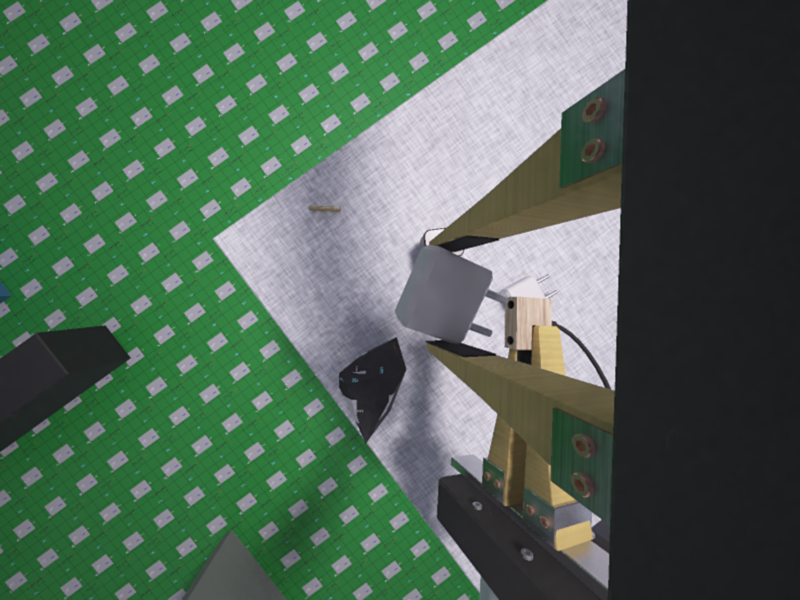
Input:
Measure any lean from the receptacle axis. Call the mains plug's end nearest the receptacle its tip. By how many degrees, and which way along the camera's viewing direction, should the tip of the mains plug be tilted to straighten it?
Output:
3° away from the camera

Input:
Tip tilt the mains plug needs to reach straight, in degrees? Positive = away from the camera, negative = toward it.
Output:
+3°

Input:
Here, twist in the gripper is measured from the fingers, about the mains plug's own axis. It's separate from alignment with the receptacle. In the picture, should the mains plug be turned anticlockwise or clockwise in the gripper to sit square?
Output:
anticlockwise

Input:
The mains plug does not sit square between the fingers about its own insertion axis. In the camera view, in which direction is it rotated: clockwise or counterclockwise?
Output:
Clockwise

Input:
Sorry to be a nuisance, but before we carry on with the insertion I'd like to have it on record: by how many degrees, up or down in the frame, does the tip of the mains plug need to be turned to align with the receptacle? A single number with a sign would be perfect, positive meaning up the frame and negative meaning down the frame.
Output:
+16°

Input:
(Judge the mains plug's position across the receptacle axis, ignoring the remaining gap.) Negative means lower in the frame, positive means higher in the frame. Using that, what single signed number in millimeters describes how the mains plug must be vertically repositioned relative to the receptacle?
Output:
-2.4 mm

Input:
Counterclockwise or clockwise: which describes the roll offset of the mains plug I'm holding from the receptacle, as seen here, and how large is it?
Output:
Clockwise, 18°.

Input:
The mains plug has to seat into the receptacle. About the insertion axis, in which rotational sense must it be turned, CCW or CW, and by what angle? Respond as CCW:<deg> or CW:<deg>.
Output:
CCW:18

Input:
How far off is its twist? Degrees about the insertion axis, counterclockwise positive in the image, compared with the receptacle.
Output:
-18
